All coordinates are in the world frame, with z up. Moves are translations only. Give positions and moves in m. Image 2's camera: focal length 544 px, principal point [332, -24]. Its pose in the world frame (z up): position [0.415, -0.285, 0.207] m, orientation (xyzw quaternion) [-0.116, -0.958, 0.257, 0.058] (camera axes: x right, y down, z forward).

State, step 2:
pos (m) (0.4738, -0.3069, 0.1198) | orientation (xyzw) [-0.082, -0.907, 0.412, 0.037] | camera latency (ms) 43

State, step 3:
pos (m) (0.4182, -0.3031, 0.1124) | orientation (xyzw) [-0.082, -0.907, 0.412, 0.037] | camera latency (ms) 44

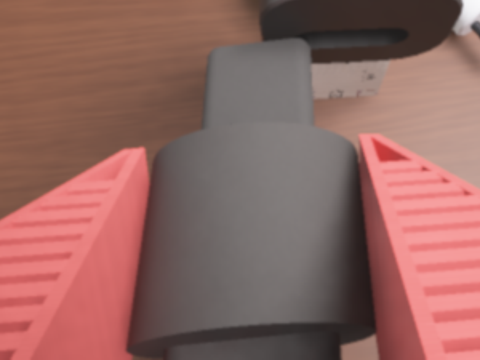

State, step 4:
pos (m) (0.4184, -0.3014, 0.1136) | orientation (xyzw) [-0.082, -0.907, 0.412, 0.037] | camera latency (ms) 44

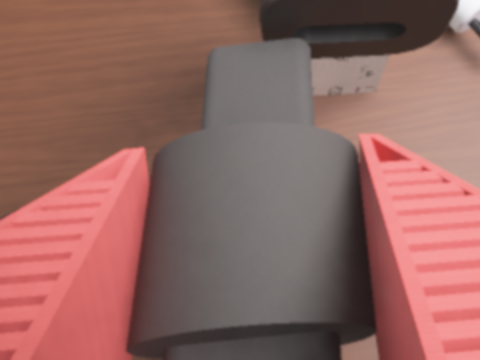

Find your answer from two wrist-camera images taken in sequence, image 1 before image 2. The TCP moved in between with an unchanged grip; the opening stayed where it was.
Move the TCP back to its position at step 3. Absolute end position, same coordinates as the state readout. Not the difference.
(0.4182, -0.3031, 0.1124)
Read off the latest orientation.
[-0.082, -0.907, 0.412, 0.037]
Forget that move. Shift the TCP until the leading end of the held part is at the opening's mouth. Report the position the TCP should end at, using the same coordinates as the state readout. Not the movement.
(0.4007, -0.3005, 0.1143)
